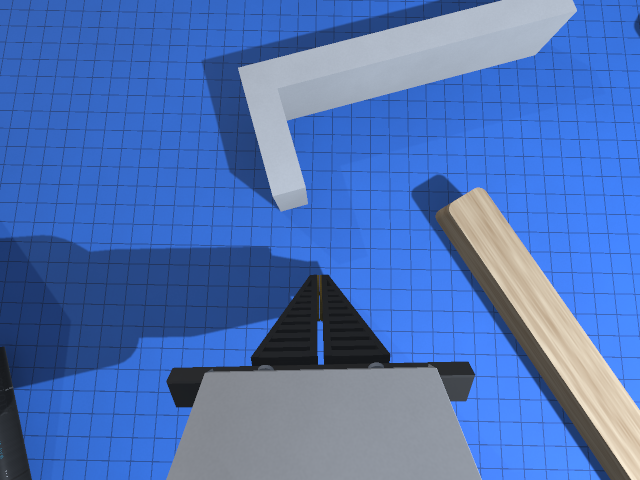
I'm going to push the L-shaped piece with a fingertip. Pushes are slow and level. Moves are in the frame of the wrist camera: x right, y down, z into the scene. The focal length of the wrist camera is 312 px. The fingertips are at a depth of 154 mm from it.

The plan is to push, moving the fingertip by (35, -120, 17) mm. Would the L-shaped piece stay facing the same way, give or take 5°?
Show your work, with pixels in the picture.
The push goes from (319, 278) to (383, 55).
In the picture, it goes mostly up.
The center of mass is at (374, 81). Projected to the push's height, it's at (373, 87).
The push's line passes through the center of mass.
Pushing up, through the center of mass, slides it with almost no turn.
Answer: Yes.
